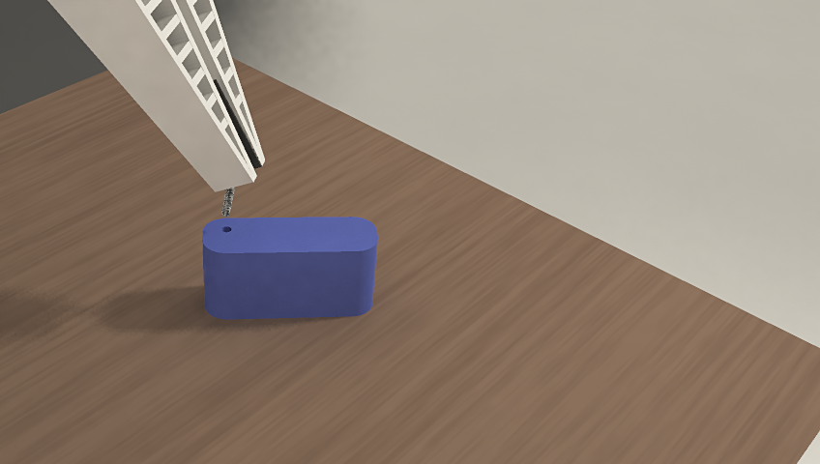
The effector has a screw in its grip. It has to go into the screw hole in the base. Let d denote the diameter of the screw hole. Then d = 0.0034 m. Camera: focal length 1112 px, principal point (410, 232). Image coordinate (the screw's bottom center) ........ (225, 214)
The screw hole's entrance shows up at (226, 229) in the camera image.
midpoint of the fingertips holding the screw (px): (240, 176)
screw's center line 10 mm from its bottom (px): (230, 190)
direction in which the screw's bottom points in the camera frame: [-0.25, 0.82, 0.52]
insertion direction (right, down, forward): [-0.08, 0.80, 0.59]
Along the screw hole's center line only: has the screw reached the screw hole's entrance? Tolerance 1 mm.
no
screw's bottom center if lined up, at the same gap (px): (226, 213)
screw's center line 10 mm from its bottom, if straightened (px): (224, 190)
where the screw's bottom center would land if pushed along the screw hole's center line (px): (225, 230)
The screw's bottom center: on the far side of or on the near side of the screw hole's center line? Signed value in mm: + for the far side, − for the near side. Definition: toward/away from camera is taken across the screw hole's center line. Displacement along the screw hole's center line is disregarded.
-0.7
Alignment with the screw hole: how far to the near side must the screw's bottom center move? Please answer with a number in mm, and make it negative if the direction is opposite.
-0.7
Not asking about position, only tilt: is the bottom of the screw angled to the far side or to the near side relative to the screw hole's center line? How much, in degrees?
near side, 3°
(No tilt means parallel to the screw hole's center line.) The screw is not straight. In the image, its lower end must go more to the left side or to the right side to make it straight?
right
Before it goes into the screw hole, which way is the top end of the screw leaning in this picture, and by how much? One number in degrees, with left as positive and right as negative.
-10°
